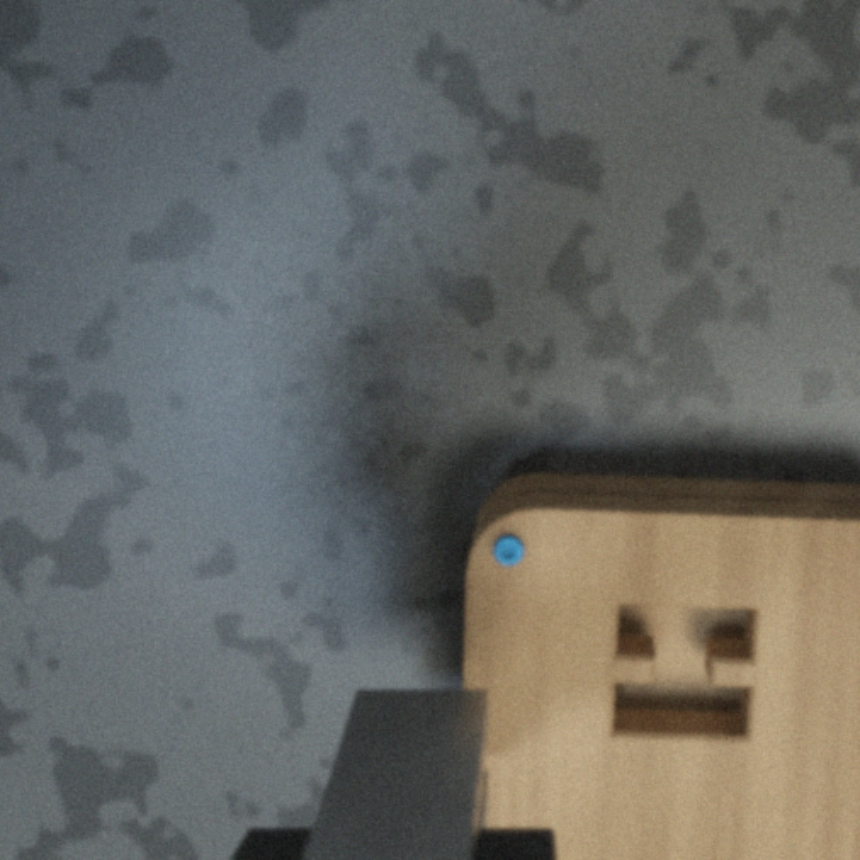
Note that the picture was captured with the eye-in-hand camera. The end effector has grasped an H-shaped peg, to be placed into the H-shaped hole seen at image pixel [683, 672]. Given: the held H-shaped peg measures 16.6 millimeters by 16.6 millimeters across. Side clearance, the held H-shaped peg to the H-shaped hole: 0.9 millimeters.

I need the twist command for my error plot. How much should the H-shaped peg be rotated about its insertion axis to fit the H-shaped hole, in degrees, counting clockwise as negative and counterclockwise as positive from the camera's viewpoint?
-2°
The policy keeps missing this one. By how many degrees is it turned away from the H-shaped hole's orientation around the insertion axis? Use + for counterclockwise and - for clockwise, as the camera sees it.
2°
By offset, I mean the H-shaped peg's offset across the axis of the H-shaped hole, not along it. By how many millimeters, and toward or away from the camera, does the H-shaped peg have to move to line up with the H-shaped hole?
5.6 mm toward the camera.
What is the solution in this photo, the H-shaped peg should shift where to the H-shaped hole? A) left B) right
B
